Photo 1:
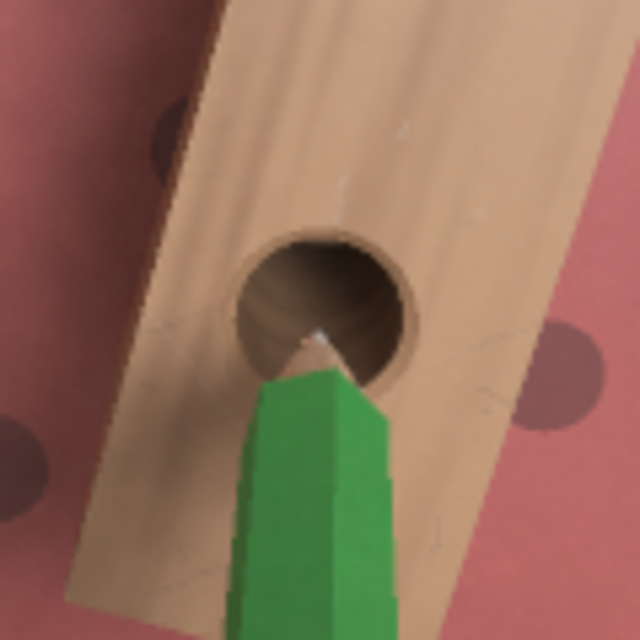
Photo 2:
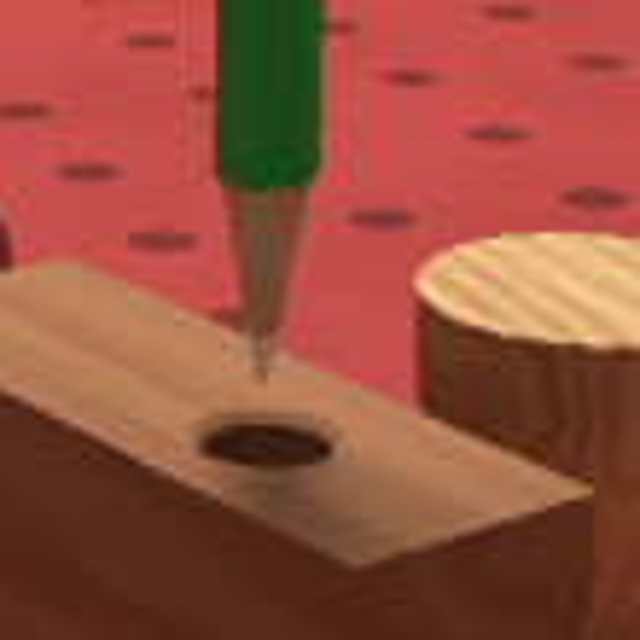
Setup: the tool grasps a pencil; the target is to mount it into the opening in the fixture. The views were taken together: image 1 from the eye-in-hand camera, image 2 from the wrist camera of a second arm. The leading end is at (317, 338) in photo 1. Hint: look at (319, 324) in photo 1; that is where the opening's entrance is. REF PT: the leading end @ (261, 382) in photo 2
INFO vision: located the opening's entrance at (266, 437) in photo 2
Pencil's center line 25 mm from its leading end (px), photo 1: (314, 451)
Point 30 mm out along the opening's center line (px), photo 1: (316, 457)
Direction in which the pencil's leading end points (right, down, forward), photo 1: [0.02, -0.38, 0.92]
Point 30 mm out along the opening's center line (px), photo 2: (274, 154)
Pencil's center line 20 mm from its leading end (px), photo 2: (265, 194)
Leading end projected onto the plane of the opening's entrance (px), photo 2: (259, 436)
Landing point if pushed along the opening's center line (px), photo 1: (317, 315)
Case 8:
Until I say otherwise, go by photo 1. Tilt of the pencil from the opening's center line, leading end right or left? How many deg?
0 degrees
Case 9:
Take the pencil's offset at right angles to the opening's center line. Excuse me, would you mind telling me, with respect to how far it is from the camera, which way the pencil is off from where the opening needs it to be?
Too near the camera
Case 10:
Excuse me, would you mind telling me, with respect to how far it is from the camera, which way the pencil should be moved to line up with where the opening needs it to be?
Farther from the camera
